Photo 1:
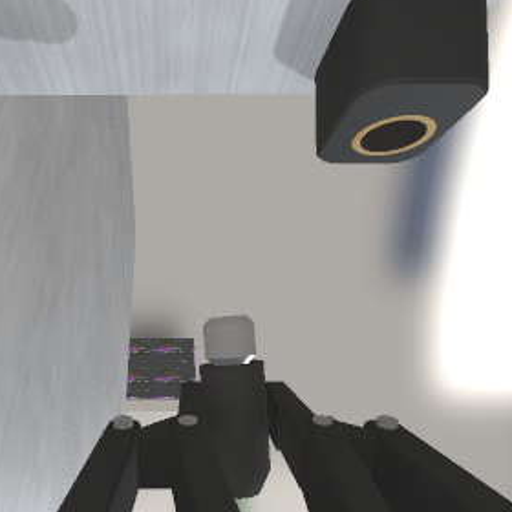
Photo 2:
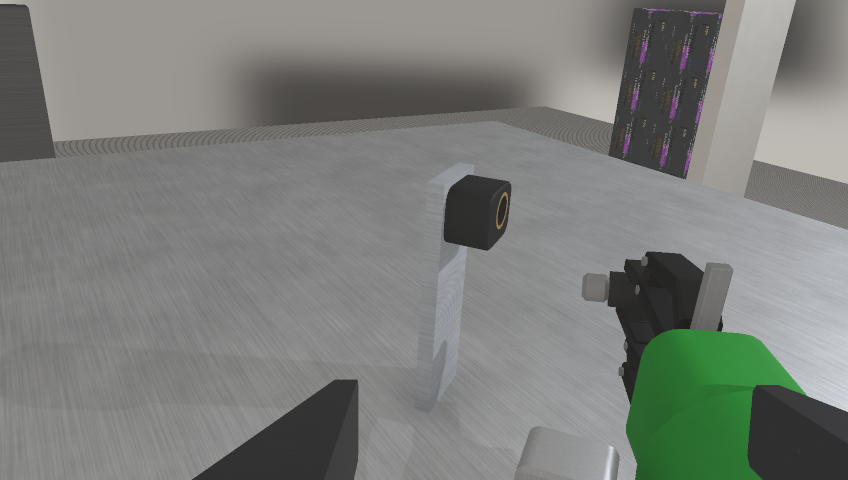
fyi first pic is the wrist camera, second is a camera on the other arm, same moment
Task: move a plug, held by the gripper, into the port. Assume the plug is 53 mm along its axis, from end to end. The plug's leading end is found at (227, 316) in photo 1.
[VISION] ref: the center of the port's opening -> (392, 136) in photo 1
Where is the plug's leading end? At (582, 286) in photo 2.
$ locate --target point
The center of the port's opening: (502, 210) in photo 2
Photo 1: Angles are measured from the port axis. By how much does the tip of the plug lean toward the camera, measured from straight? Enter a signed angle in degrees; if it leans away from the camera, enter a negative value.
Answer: 9°
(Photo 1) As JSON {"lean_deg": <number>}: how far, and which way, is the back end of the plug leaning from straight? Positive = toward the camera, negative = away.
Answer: {"lean_deg": -9}
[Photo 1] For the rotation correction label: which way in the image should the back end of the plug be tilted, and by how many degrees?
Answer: Left, 2°
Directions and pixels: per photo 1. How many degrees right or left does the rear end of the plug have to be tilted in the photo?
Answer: 2° left.
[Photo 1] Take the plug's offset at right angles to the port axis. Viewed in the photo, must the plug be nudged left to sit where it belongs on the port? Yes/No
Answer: No
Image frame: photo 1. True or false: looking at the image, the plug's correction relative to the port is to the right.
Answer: True
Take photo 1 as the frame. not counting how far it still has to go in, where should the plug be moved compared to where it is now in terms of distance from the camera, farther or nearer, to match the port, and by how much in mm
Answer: nearer, 5.6 mm
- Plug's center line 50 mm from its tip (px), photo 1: (239, 480)
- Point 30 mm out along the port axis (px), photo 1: (395, 250)
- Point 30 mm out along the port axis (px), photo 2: (559, 221)
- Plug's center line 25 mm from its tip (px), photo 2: (630, 290)
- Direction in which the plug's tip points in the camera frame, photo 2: [-0.96, -0.07, 0.26]
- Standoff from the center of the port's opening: 44.3 mm
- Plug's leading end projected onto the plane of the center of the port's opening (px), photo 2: (504, 268)
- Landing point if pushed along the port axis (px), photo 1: (226, 169)
